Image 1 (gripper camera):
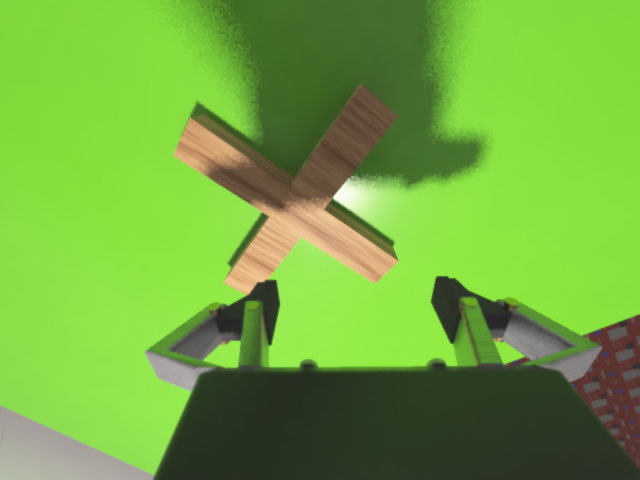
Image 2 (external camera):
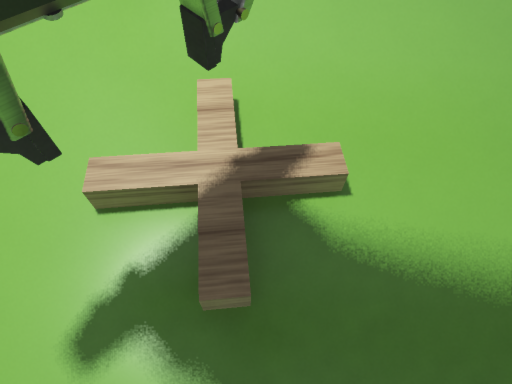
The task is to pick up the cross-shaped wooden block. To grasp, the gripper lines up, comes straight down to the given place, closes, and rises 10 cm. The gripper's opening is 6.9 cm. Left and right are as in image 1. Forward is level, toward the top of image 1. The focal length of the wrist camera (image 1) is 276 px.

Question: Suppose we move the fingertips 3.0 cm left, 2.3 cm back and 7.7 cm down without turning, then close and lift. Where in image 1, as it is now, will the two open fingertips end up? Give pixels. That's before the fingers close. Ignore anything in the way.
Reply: (256, 247) and (350, 245)

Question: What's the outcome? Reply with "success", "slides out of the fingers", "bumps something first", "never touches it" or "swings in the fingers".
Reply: bumps something first

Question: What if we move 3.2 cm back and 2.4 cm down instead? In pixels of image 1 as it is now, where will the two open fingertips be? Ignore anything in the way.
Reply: (289, 308) and (407, 306)

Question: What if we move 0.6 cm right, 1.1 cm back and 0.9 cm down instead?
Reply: (294, 298) and (433, 295)

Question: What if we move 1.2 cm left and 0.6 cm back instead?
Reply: (254, 302) and (403, 299)

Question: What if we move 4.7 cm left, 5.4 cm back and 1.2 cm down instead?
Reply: (210, 348) and (326, 347)
